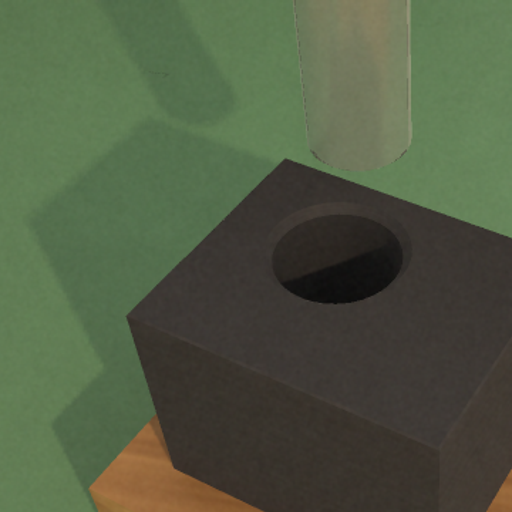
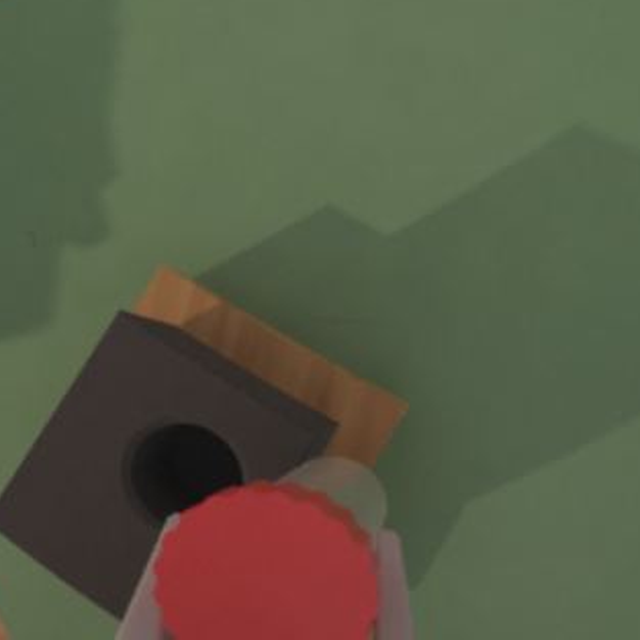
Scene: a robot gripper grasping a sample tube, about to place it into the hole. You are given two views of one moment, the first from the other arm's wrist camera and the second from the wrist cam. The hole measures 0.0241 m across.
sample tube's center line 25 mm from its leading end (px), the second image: (318, 523)
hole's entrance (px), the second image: (183, 477)
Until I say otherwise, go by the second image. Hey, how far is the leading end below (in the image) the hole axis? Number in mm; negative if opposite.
3
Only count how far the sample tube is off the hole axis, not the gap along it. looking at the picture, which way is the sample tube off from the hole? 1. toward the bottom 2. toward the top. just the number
1
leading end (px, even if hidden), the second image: (333, 504)
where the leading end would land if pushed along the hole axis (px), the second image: (334, 503)
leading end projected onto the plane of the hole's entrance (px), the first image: (359, 146)
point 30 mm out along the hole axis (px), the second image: (138, 493)
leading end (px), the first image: (359, 142)
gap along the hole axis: 1 mm
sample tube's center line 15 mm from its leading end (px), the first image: (355, 76)
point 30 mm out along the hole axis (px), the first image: (325, 111)
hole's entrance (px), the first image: (337, 250)
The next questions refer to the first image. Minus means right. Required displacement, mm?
6 mm
